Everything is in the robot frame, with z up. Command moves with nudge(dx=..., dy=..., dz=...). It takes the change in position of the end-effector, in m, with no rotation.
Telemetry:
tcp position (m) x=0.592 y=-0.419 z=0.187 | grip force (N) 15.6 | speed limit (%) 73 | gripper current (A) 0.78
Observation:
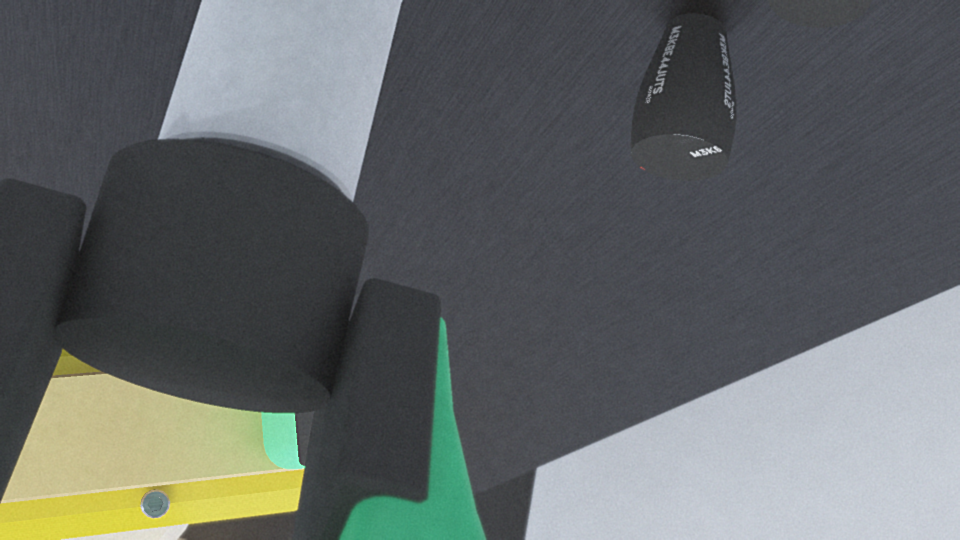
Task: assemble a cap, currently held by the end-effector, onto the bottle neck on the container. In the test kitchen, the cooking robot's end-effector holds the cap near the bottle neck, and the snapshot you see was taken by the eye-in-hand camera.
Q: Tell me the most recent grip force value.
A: 15.6 N
